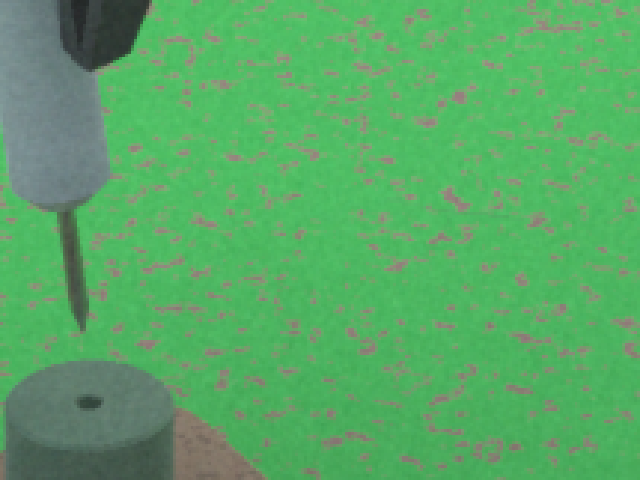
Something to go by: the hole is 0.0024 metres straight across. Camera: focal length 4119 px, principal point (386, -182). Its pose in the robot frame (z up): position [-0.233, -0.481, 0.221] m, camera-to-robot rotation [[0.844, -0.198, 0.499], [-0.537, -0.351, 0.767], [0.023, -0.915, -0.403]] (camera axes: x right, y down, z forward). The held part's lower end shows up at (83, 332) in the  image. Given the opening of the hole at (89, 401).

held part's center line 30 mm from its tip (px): (41, 47)
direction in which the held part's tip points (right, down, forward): [0.10, 0.91, 0.41]
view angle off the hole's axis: 58 degrees
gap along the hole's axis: 4.7 mm
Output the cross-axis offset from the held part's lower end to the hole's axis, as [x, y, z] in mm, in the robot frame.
[-1.8, -4.3, 0.0]
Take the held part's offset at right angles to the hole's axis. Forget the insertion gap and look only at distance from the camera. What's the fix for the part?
Move it toward the camera.
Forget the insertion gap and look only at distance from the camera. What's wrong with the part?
Too far from the camera.
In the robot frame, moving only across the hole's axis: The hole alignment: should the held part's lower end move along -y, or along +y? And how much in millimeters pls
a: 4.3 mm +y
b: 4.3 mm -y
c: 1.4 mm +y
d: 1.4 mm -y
b
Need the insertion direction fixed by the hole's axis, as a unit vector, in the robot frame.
[0.00, 0.00, -1.00]
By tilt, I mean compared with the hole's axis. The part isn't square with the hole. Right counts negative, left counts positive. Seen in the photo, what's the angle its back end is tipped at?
7°
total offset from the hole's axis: 4.6 mm
